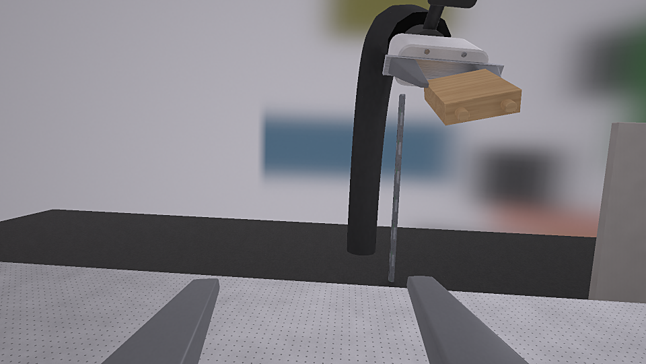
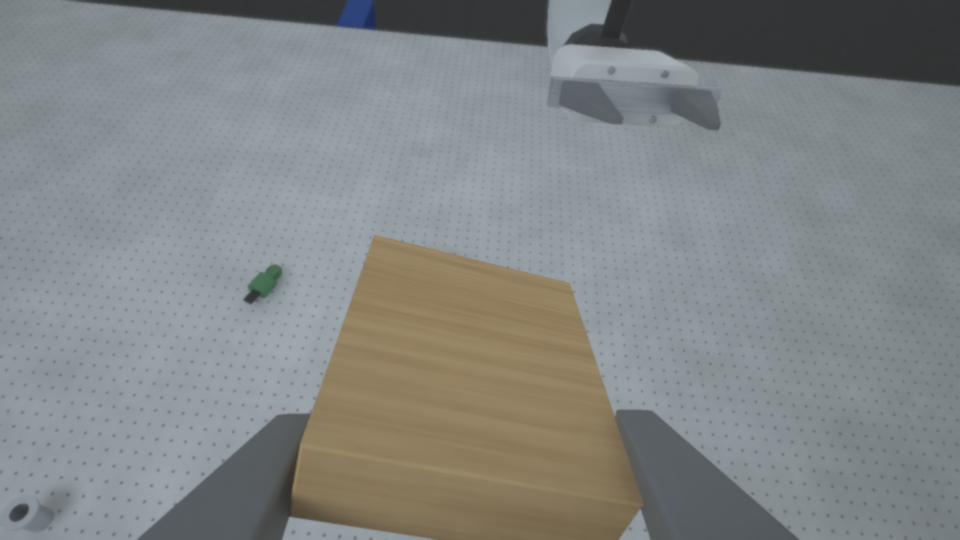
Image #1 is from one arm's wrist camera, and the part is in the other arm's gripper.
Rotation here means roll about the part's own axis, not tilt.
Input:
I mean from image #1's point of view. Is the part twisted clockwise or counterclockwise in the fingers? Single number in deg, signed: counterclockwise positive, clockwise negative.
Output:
16
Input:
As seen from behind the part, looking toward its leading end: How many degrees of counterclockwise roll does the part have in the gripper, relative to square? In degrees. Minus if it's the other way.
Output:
-16
